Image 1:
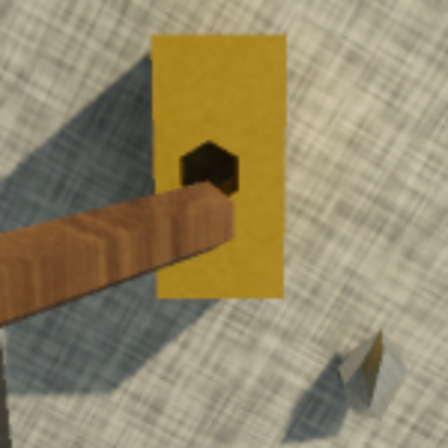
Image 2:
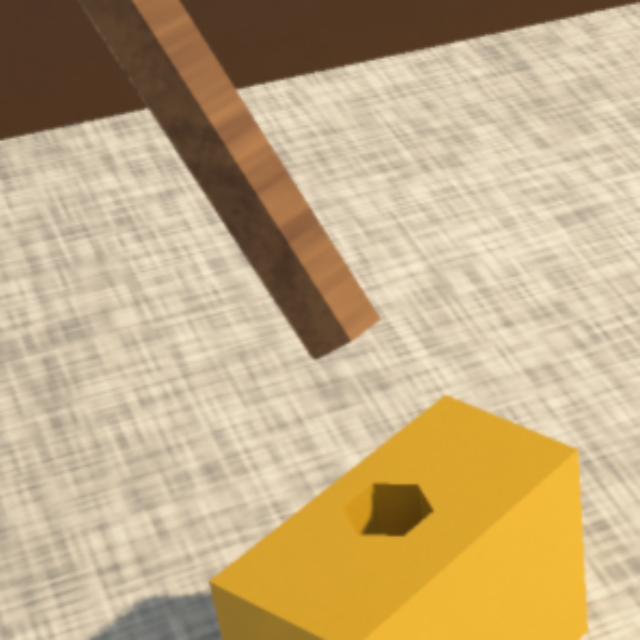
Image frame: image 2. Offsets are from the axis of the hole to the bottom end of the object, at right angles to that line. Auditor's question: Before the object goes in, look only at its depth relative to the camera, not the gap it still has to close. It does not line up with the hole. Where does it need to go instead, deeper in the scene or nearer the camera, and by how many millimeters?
Deeper in the scene, 2.0 mm
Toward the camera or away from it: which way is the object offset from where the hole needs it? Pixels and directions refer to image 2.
Toward
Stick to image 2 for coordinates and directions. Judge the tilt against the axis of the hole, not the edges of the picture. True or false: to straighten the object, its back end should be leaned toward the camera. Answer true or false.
true
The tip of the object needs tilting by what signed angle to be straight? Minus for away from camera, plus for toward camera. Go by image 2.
-25°
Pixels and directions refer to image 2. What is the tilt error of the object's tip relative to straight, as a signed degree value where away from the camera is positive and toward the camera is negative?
-25°
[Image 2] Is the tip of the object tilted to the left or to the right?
The tip is tilted to the right.
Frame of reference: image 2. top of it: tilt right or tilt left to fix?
right
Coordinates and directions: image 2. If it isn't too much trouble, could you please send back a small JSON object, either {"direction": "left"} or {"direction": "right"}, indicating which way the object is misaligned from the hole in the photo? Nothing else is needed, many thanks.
{"direction": "left"}
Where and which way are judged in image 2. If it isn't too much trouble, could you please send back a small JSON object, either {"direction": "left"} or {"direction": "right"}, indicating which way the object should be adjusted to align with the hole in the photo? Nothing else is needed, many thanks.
{"direction": "right"}
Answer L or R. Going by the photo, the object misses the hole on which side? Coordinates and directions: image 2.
L
